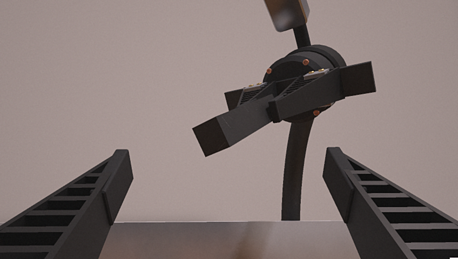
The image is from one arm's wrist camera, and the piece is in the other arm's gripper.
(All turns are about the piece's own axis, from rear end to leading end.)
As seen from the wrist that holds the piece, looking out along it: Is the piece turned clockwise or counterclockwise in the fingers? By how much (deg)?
clockwise, 14°

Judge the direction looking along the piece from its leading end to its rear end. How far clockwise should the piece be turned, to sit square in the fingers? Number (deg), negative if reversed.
14

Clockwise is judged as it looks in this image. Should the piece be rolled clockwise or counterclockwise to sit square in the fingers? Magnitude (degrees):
clockwise, 14°
